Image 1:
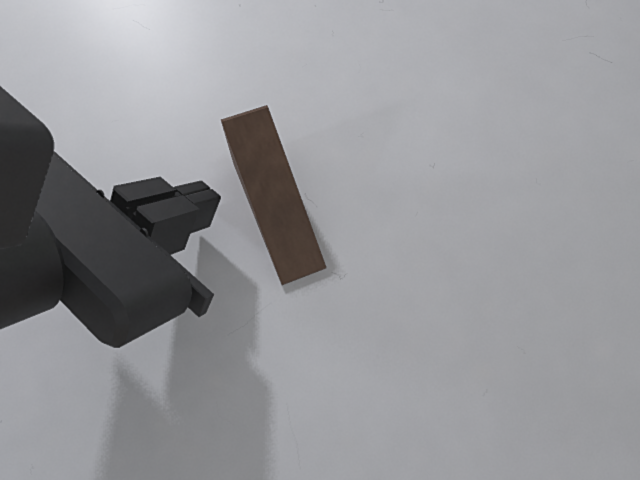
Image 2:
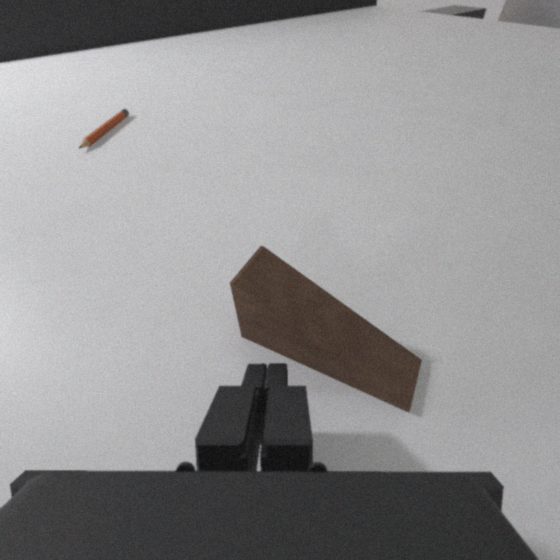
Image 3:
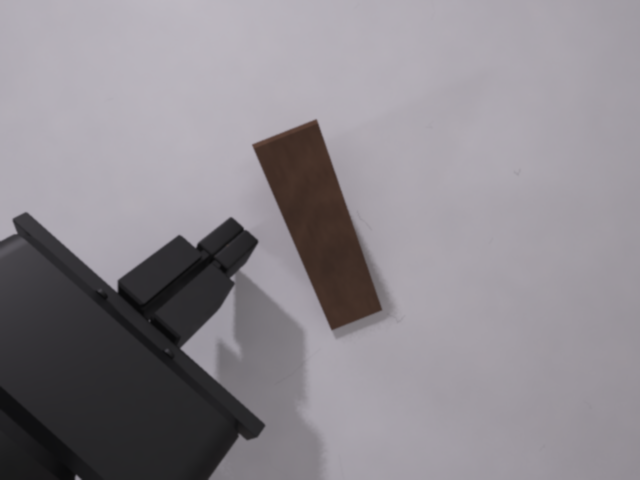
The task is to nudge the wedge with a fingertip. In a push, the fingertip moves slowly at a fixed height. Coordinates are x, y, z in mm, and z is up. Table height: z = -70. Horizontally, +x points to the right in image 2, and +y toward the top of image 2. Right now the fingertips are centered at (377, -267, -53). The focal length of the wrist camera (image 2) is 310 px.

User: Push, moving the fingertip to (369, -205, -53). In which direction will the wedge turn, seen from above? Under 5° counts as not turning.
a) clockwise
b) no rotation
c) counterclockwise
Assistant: a

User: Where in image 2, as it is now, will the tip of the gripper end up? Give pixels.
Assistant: (256, 287)

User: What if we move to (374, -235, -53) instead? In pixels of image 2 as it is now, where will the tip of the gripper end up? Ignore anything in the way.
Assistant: (264, 330)
